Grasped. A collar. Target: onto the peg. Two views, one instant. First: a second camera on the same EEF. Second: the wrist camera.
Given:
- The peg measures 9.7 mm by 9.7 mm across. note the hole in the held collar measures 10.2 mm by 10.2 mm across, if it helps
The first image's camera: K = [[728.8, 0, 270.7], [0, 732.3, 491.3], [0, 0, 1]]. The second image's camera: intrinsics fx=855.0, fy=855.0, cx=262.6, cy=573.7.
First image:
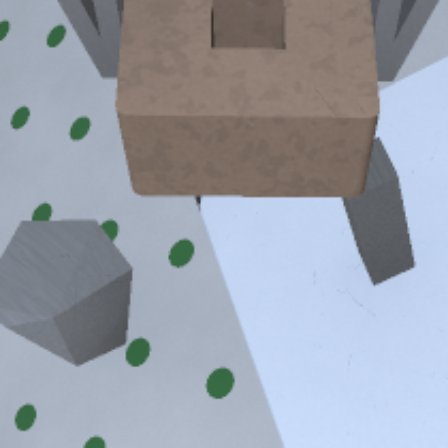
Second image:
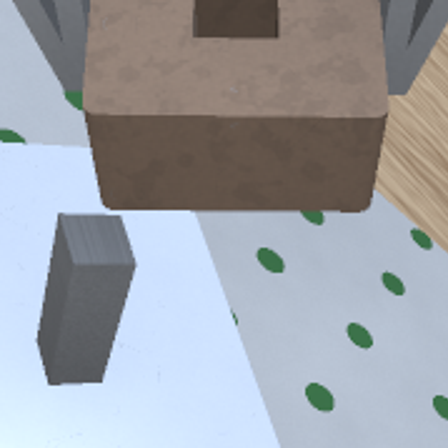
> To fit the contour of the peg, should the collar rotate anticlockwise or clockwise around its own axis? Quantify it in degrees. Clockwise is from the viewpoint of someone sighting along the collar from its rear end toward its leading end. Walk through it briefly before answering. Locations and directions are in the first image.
Across its leading end, its midline runs from (137, 109) to (358, 111)
Matched to the peg, that would run from (140, 134) to (351, 87)
So it's rolled about 17° clockwise
So: anticlockwise, 17°

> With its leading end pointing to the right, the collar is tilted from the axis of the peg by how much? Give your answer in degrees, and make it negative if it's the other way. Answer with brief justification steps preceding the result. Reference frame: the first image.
Leading end at (248, 110)
10 mm back along its center line: (248, 51)
If it were straight, that would be at (226, 58)
The difference has a component of 22.7 px to the right
At about 7.04 px/mm, that's 22.7 / 7.04 = 3.2 mm
Its rear end leans asin(3.2 / 10) = 19° that way, so its leading end points to the left
So: -19

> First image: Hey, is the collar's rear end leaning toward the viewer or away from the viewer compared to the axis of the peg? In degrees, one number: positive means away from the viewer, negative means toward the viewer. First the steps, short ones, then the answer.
If it were straight, the collar would be seen about 47° from end-on
It's seen about 48° from end-on
Its rear end leans 48 - 47 = 1° away from the viewer, so its leading end points toward the viewer
So: 1
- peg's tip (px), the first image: (363, 168)
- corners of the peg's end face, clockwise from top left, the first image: (330, 160), (378, 136), (398, 175), (347, 200)
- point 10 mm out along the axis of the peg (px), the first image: (353, 128)
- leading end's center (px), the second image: (236, 112)
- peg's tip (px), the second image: (97, 238)
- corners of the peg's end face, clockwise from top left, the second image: (58, 213), (120, 215), (136, 264), (73, 263)
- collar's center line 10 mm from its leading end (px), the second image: (236, 43)
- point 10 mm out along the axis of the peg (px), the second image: (109, 186)
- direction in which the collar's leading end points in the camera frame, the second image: [-0.03, 0.36, 0.93]
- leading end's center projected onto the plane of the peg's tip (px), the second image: (190, 241)
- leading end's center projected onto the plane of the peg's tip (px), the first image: (288, 204)

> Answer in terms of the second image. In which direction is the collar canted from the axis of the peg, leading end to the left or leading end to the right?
right

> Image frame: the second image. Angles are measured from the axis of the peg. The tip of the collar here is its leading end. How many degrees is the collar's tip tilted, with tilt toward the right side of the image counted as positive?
17°
